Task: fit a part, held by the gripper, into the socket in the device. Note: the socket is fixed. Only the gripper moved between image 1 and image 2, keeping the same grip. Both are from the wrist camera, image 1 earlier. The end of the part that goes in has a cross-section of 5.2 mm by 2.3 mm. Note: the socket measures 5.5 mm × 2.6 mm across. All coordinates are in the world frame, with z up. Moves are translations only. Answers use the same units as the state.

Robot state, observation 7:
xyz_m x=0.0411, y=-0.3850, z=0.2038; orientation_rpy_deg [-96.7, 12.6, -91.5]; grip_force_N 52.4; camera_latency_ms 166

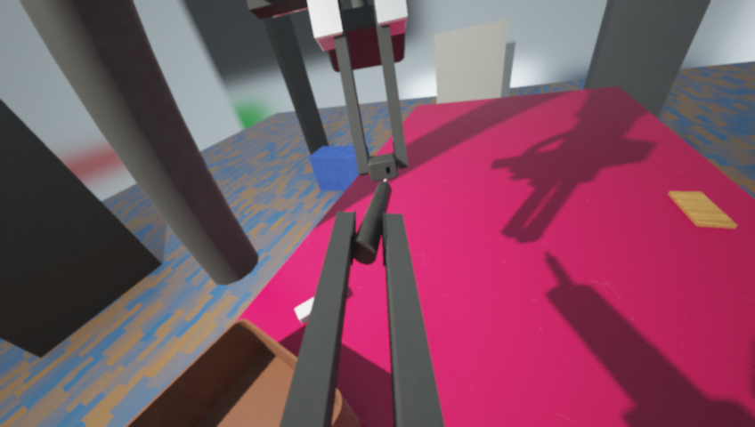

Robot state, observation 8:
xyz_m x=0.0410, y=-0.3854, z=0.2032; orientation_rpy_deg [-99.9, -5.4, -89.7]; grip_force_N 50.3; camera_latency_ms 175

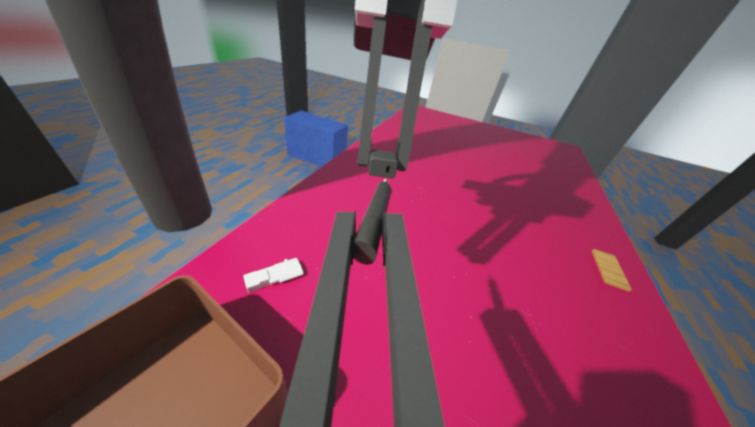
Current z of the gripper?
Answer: 0.2032

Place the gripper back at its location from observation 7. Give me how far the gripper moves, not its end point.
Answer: x=0.0001, y=0.0004, z=0.0006
